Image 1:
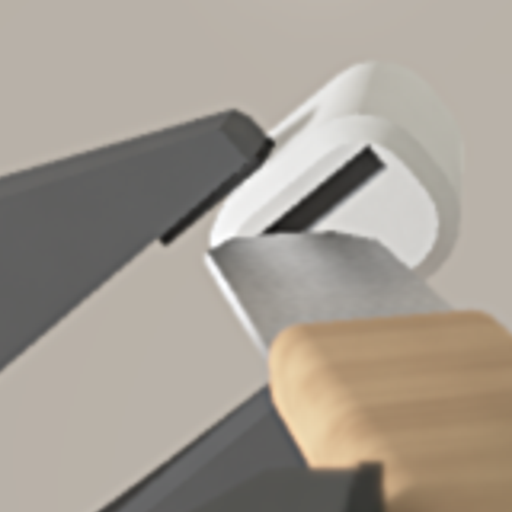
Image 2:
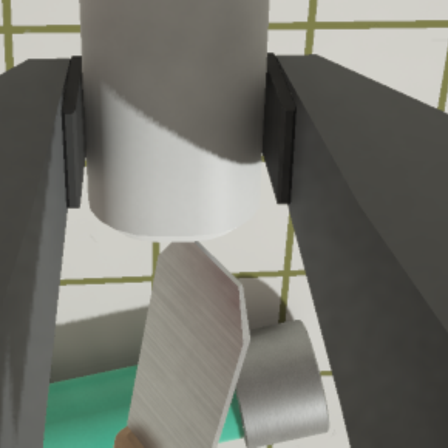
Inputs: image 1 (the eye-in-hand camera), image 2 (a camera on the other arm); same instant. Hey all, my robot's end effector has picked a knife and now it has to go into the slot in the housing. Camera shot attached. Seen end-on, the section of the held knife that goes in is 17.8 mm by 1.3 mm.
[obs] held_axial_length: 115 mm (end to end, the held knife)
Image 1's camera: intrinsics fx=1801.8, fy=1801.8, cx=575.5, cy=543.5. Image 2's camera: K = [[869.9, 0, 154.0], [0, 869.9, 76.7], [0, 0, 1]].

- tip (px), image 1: (281, 237)
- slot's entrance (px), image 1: (310, 211)
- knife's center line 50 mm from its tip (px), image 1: (377, 350)
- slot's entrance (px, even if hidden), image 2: (203, 187)
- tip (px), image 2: (211, 257)
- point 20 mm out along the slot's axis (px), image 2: (201, 310)
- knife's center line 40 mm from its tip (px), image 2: (171, 421)
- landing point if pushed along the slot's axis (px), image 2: (213, 195)
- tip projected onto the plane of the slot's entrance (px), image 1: (290, 216)
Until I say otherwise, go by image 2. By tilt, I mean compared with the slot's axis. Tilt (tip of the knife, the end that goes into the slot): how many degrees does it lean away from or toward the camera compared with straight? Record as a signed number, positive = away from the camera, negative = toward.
-13°
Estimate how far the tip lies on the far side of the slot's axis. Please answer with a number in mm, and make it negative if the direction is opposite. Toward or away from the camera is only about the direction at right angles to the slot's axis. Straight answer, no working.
-2
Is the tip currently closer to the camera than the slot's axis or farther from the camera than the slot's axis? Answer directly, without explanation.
closer
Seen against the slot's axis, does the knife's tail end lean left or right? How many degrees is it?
left, 8 degrees
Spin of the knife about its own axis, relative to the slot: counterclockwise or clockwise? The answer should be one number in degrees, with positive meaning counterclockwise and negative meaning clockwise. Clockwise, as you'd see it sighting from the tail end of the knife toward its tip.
-38
